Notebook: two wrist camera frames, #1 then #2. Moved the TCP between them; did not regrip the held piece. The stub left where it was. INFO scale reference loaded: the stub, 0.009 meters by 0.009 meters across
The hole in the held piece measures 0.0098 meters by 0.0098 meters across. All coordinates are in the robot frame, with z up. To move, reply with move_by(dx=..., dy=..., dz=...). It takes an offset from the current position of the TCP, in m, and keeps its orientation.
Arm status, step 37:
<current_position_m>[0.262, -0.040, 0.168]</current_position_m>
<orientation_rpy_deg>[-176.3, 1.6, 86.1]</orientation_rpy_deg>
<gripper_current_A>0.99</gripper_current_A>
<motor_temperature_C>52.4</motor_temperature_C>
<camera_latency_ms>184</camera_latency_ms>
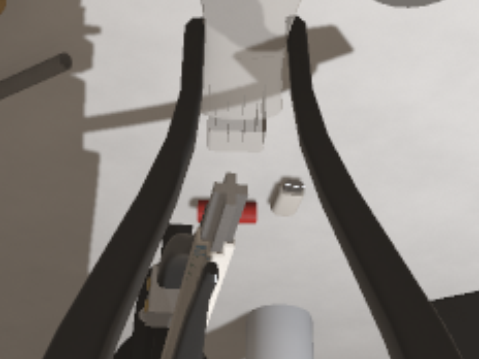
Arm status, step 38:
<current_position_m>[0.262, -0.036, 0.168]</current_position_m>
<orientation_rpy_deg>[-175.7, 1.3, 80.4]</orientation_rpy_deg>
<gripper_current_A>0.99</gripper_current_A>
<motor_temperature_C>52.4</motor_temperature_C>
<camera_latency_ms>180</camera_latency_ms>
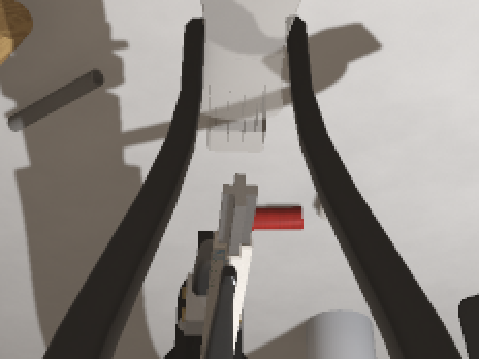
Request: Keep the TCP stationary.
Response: move_by(dx=0.000, dy=0.000, dz=0.000)
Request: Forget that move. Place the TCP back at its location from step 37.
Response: move_by(dx=0.000, dy=-0.004, dz=0.000)
